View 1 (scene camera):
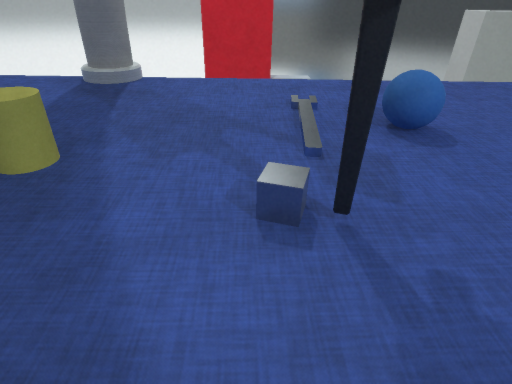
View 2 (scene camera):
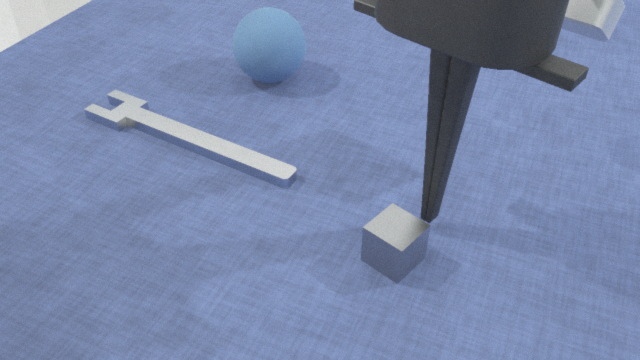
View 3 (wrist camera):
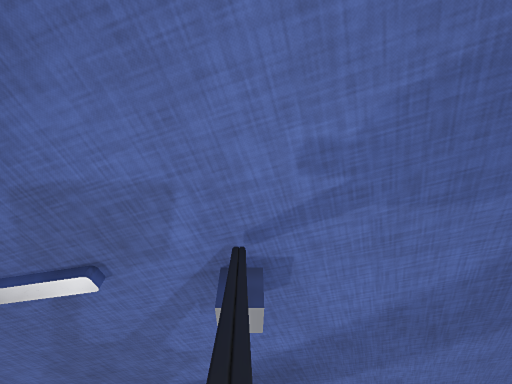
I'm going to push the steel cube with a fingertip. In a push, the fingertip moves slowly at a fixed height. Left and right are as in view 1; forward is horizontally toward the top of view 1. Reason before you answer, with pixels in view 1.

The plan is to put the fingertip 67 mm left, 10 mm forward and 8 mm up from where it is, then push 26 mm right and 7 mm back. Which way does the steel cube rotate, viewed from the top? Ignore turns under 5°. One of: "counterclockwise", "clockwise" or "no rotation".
Center of mass: (283, 193)
Path: (228, 189) to (271, 196)
Looking along the push, its line passes 8 mm right of the center of mass.
Pushing on the right turns it counterclockwise.
Answer: counterclockwise
